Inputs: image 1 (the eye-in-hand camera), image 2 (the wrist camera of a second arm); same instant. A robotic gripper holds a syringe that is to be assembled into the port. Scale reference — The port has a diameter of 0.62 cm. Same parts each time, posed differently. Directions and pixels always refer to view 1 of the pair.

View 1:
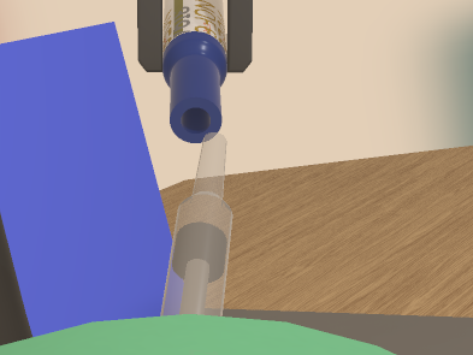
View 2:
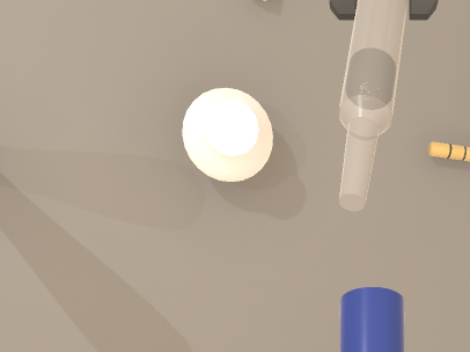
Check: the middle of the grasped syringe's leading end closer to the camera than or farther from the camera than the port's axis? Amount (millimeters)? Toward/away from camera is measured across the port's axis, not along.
Closer, 5.2 mm
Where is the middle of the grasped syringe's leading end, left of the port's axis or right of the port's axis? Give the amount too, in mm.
Right, 3.7 mm
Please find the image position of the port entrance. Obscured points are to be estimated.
[195, 120]

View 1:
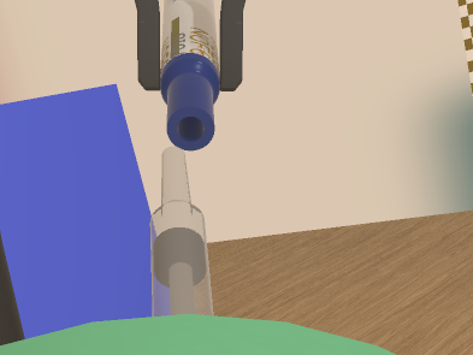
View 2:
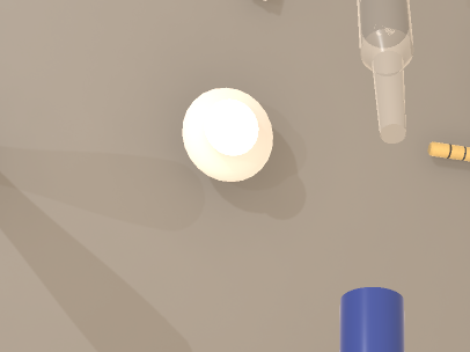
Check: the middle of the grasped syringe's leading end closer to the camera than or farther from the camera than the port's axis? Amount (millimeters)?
Closer, 8.6 mm
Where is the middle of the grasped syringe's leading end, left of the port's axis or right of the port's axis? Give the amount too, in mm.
Left, 3.6 mm
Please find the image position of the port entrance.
[190, 129]

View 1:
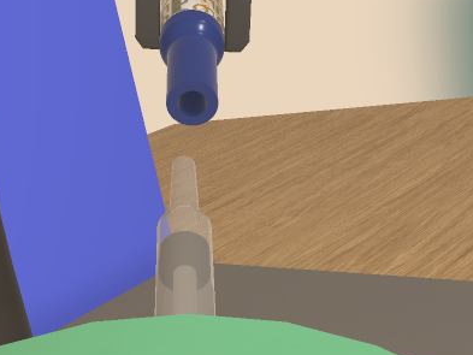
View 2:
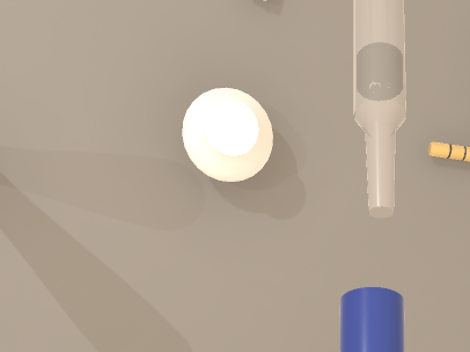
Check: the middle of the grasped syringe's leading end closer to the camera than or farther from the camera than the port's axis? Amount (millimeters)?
Farther, 1.5 mm
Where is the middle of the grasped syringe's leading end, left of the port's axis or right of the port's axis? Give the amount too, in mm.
Left, 1.7 mm
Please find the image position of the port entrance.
[192, 103]
